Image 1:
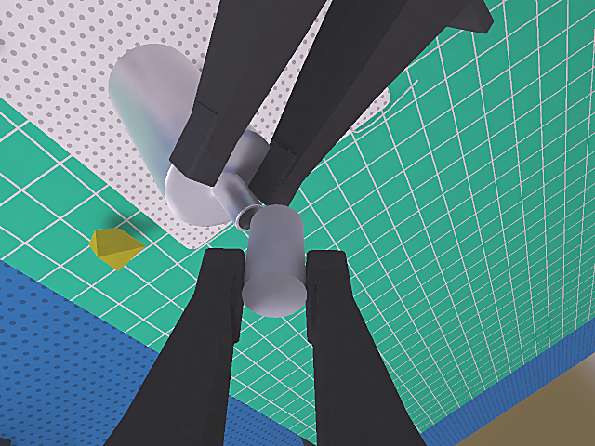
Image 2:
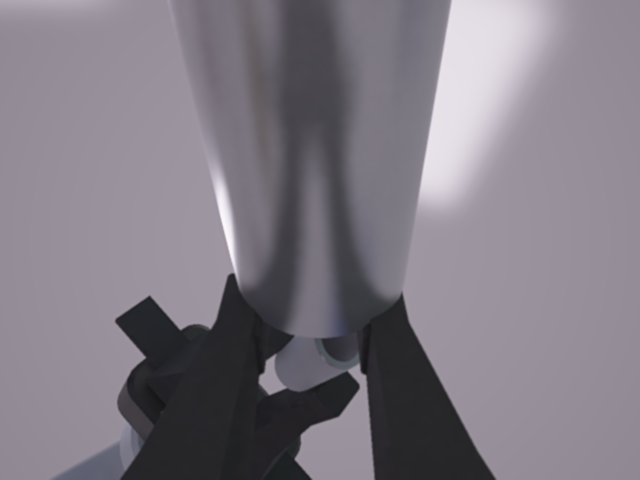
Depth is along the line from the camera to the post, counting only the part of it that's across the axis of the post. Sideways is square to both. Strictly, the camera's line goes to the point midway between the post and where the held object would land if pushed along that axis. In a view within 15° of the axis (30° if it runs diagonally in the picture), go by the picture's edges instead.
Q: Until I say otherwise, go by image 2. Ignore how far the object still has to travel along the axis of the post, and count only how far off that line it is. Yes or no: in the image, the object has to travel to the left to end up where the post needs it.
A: Yes
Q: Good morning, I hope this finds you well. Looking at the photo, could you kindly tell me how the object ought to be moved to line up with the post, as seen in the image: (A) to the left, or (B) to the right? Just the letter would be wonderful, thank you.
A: A
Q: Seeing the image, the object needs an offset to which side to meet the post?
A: The left
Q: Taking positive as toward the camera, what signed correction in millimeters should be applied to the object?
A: -3.2 mm
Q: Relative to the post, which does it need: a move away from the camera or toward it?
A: away
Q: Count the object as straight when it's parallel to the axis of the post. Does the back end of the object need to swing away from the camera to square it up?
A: No
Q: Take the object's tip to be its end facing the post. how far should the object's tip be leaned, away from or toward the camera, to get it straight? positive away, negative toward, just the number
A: +14°
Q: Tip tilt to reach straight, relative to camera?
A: 14° away from the camera.
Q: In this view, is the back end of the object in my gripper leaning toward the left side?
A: Yes
